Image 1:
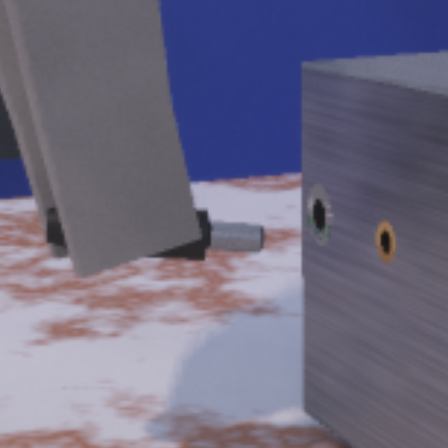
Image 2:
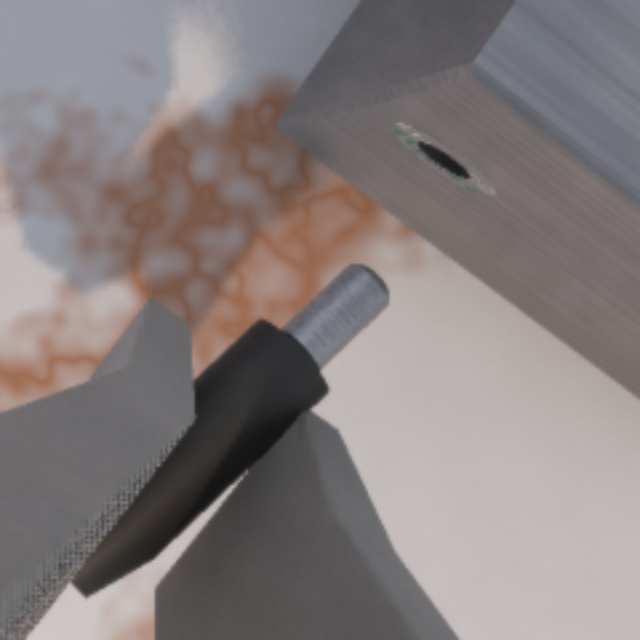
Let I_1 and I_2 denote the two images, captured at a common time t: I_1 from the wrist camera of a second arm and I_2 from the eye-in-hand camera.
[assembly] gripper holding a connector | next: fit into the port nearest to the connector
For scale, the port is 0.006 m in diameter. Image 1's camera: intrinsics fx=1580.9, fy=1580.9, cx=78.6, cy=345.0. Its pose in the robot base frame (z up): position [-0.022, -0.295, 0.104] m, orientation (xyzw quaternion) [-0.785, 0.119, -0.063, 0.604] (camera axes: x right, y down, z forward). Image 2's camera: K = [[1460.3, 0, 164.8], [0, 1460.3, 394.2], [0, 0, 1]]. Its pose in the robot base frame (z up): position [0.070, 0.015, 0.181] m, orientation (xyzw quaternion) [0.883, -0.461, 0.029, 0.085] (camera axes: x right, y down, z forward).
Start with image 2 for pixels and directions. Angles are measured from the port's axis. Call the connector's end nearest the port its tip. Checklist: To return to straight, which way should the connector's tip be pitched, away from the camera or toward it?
The tip should be pitched 10° toward the camera.
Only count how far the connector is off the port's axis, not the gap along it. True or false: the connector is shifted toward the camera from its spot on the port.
False
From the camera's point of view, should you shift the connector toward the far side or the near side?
The near side
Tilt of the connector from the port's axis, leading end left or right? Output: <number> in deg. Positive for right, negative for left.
11
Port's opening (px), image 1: (319, 215)
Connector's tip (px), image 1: (262, 238)
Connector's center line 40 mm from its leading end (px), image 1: (51, 225)
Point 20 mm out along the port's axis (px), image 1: (221, 224)
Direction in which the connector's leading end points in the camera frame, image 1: [1.00, 0.06, 0.05]
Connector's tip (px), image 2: (374, 279)
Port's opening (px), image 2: (443, 159)
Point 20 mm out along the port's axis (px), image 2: (320, 334)
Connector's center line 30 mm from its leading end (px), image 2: (148, 493)
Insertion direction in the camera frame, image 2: [0.57, -0.82, -0.03]
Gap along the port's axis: 12.4 mm
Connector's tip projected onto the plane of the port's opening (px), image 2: (449, 173)
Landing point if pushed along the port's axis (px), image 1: (323, 232)
